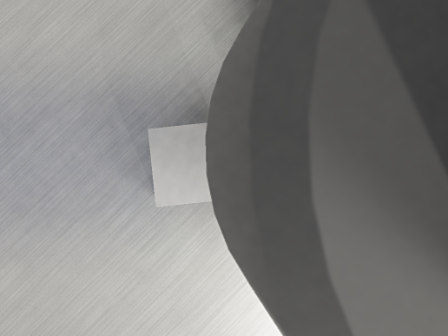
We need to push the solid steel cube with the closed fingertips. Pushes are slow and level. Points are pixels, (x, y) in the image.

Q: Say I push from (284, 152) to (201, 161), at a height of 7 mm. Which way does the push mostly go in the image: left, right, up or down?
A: left

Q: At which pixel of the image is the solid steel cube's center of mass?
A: (188, 162)

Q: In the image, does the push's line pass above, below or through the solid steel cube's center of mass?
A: Through it

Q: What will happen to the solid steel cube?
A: It slides along with almost no turn.
